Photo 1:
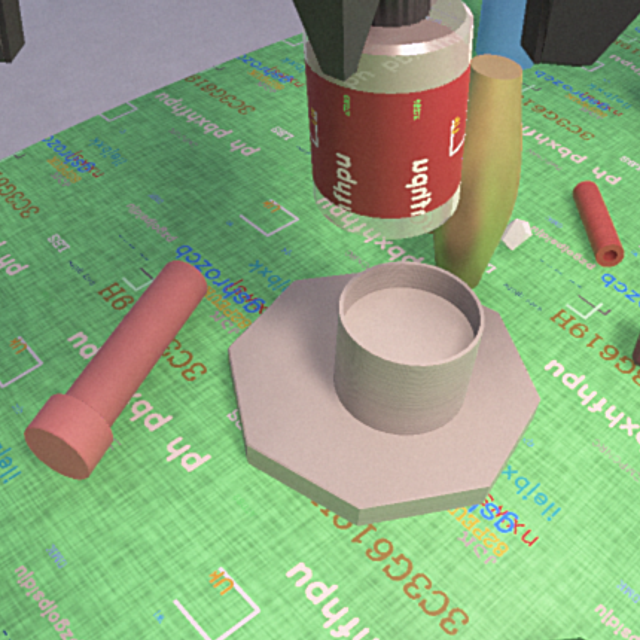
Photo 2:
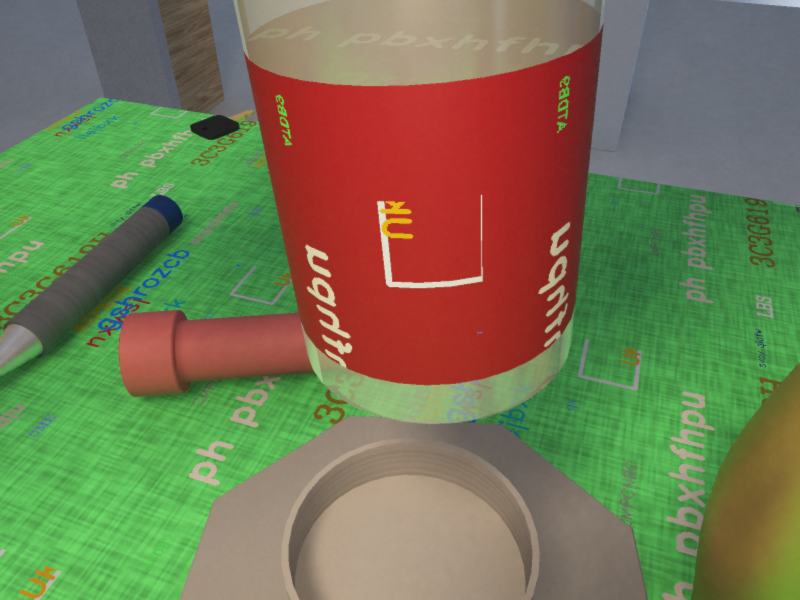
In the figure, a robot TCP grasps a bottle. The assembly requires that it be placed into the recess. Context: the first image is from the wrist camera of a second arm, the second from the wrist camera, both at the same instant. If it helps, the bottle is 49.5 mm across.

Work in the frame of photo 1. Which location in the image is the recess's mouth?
[412, 310]
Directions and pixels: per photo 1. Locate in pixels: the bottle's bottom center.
[386, 194]
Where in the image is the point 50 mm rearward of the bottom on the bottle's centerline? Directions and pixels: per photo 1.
[387, 68]
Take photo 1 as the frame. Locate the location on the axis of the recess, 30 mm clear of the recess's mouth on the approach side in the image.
[422, 248]
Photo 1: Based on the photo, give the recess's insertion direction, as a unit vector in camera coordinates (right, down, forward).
[0.02, 0.62, 0.78]
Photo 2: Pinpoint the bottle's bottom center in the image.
[437, 334]
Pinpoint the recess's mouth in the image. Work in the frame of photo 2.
[410, 538]
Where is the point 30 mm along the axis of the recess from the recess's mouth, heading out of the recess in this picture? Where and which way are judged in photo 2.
[410, 448]
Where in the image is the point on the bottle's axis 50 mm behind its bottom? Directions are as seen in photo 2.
[422, 72]
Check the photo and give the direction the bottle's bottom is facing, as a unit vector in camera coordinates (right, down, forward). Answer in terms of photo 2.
[0.08, 0.80, 0.59]
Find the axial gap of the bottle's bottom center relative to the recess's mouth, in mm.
43 mm
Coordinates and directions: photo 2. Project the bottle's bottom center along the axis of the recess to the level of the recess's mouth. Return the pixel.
[432, 471]
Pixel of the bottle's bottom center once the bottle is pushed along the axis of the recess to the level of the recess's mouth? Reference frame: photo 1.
[376, 285]
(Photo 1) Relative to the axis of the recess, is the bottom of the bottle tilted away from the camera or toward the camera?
Away
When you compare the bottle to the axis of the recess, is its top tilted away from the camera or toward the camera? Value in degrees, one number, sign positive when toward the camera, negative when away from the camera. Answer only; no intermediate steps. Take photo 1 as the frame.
3
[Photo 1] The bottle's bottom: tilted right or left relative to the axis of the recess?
Right
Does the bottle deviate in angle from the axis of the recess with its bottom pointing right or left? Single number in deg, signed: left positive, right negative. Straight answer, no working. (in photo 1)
-4
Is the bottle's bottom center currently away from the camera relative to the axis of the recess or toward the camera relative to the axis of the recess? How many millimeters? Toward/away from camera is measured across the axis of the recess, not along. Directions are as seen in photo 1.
Away, 11 mm
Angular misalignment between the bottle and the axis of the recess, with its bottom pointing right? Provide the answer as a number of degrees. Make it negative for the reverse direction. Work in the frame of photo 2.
4
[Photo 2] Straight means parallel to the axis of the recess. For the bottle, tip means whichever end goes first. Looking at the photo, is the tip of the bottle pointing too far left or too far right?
It's pointing too far right.
